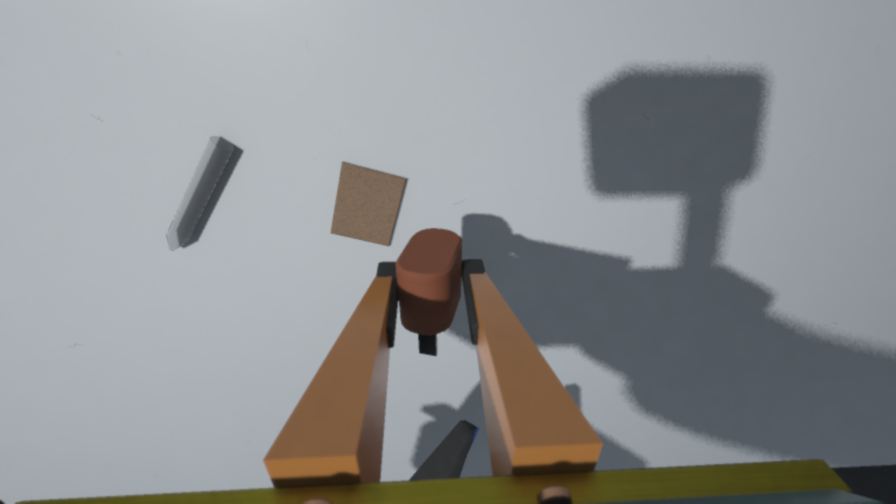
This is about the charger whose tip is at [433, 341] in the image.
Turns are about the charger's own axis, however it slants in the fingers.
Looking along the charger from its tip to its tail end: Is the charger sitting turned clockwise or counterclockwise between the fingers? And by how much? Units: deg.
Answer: counterclockwise, 16 degrees
